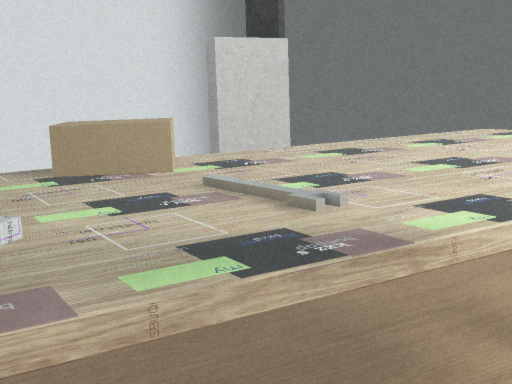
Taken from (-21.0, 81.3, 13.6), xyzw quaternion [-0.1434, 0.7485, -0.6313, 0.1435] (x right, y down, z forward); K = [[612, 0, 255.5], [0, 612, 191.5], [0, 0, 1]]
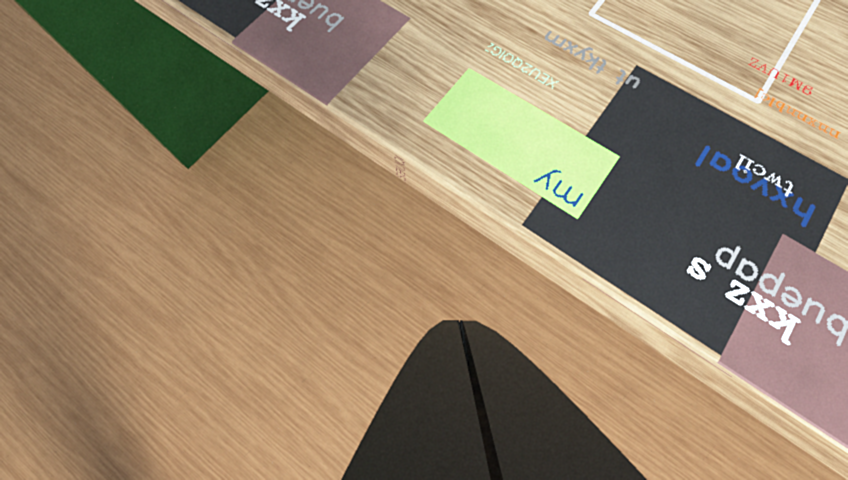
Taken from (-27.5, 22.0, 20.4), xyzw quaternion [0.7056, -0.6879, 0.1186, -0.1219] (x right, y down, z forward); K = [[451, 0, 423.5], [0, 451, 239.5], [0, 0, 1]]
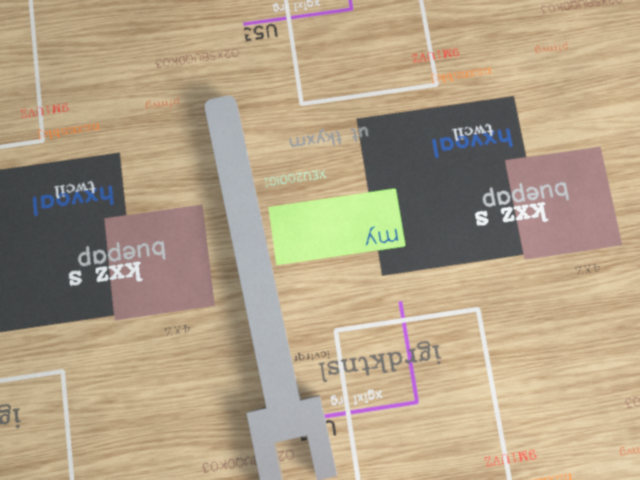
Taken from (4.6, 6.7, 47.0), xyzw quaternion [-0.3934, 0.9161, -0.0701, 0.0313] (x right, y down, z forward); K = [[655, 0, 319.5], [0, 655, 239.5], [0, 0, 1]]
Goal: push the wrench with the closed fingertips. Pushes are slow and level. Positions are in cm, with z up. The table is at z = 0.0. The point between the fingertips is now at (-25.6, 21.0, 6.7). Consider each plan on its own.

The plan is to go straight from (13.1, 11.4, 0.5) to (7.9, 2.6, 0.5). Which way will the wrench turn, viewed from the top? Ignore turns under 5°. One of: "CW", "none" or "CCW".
CW

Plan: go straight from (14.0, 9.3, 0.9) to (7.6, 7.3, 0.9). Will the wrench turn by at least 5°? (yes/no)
no

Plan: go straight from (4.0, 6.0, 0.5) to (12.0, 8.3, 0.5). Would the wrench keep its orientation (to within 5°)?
Yes
